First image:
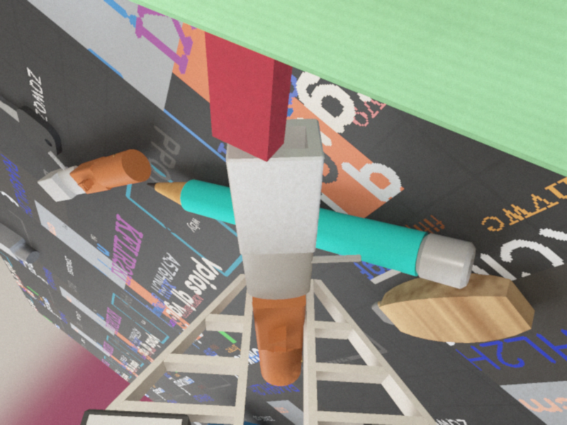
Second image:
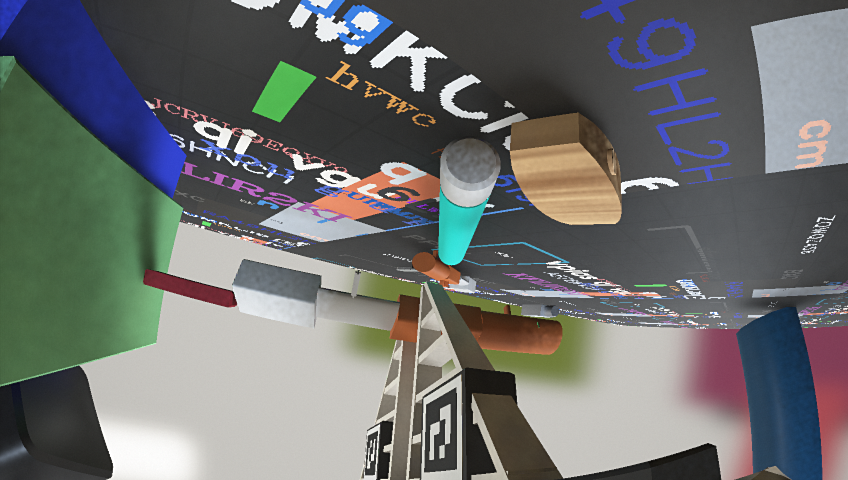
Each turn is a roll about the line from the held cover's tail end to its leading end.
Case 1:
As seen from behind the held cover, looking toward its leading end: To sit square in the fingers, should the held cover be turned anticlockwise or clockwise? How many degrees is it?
anticlockwise, 4°
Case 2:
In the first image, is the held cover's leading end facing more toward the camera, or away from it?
toward
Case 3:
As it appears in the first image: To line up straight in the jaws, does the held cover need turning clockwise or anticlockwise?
clockwise
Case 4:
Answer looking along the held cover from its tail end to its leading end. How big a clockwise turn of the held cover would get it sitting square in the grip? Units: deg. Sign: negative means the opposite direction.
-4
